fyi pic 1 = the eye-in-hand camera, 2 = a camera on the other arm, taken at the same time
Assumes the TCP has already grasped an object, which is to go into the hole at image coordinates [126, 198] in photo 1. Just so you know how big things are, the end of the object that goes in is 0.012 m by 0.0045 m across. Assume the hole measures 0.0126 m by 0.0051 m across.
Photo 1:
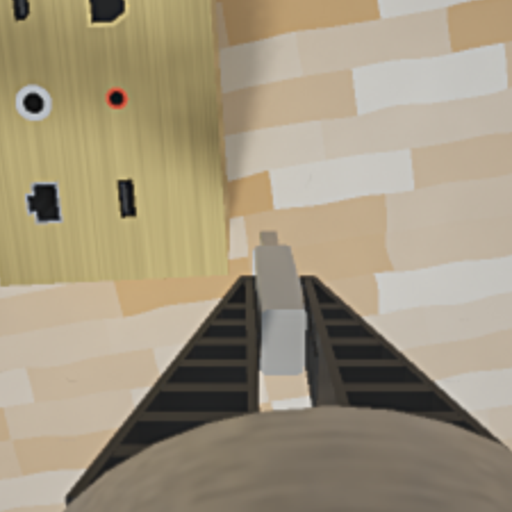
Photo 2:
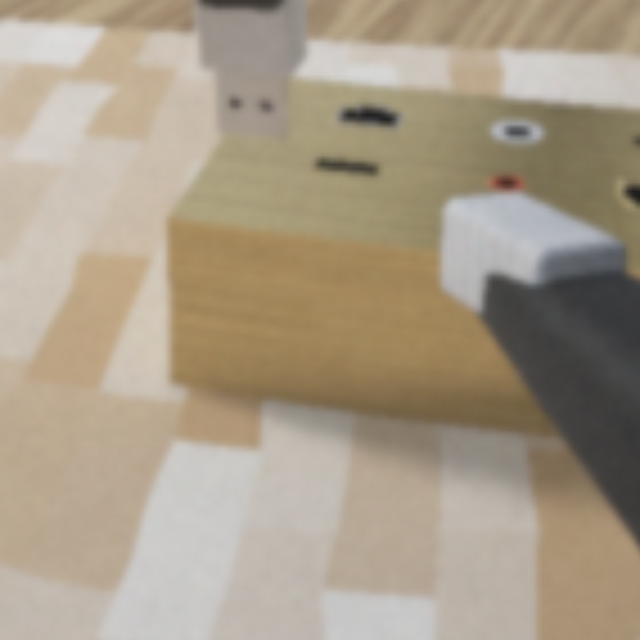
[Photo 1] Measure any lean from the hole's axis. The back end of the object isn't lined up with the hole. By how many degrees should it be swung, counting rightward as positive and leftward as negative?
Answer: -2°

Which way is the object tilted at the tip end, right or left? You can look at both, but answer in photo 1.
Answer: Left
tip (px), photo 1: [267, 251]
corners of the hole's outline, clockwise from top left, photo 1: [116, 179], [133, 178], [136, 217], [120, 218]
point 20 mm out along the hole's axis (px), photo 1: [112, 223]
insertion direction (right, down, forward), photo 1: [0.00, -0.19, 0.98]
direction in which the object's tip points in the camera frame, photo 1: [-0.03, -0.23, 0.97]
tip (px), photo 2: [255, 130]
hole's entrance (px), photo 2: [346, 166]
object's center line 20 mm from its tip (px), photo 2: [251, 17]
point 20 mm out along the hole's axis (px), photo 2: [350, 73]
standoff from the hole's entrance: 25.4 mm
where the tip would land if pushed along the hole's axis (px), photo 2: [253, 263]
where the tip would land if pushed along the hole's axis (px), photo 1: [264, 215]
